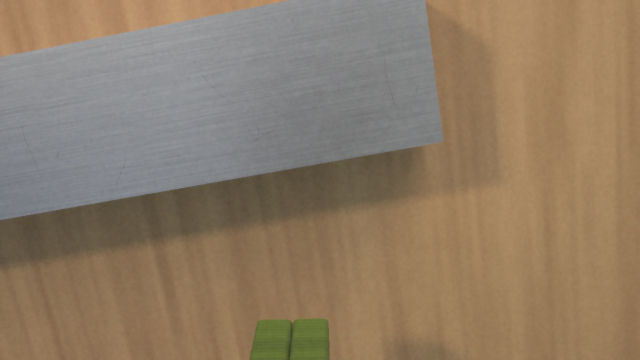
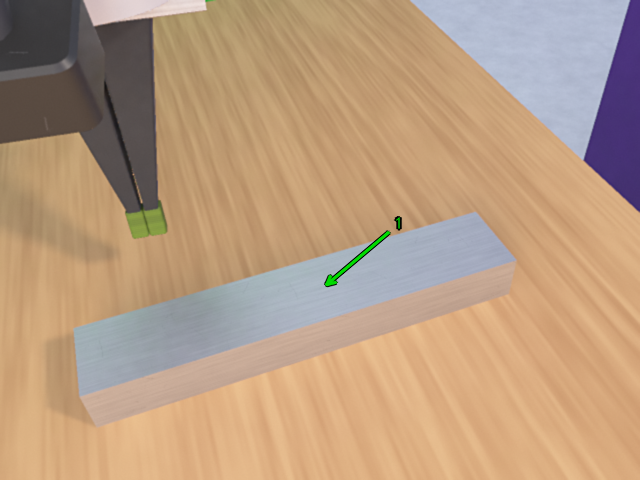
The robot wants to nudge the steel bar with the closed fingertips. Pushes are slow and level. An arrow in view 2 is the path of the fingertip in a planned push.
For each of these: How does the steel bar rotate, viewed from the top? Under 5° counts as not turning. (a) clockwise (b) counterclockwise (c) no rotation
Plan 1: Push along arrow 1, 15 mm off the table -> a
